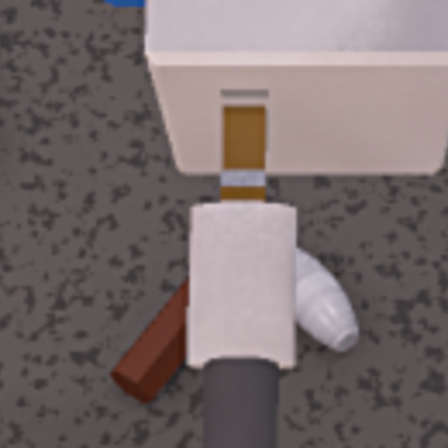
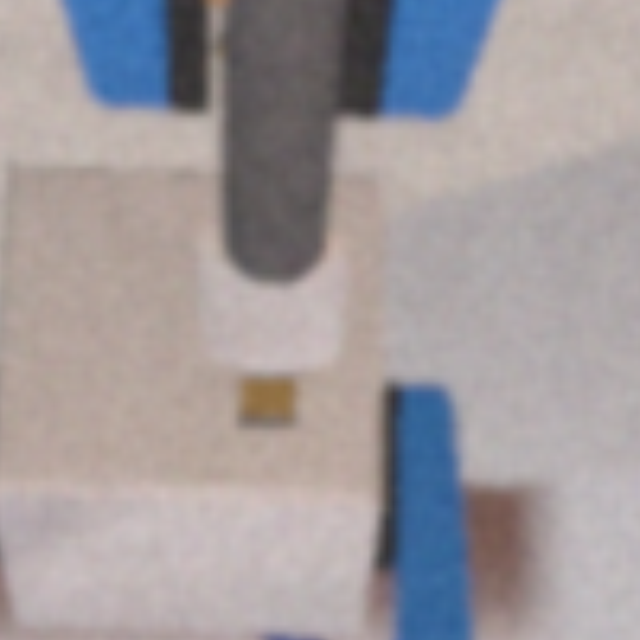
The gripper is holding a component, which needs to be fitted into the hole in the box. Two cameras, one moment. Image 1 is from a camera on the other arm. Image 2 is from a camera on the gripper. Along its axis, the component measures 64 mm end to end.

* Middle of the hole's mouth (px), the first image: [244, 93]
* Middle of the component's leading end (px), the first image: [244, 107]
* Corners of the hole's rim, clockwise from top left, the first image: [220, 89], [267, 89], [268, 97], [221, 97]
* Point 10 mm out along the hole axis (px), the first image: [243, 196]
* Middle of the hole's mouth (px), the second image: [267, 417]
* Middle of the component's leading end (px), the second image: [267, 408]
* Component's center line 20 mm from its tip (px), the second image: [273, 272]
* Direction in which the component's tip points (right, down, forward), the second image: [-0.01, 0.26, 0.97]
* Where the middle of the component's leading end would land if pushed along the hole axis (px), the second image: [267, 416]
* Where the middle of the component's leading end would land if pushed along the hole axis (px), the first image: [244, 94]
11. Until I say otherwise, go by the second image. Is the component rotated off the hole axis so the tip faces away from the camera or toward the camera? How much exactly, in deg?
0°
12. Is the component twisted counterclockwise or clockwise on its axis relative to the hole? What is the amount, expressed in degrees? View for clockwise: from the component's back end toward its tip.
Can't tell exactly from this view: somewhere between 8° clockwise and 22° counterclockwise. I'd look again from closer, or from another side.
